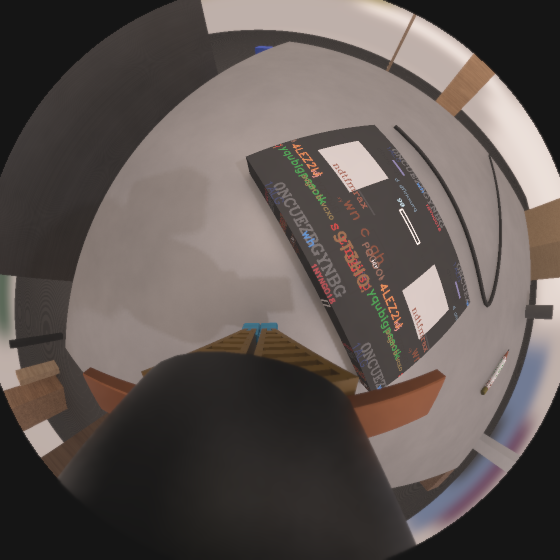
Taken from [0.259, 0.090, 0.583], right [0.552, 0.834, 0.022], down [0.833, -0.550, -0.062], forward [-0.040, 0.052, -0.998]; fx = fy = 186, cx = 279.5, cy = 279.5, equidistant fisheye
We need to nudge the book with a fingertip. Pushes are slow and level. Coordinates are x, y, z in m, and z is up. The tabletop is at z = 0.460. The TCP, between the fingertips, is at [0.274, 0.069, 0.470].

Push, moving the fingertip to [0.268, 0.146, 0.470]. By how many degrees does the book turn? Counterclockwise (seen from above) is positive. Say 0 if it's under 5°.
0

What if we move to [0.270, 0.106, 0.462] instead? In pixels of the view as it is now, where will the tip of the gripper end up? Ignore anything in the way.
[305, 292]
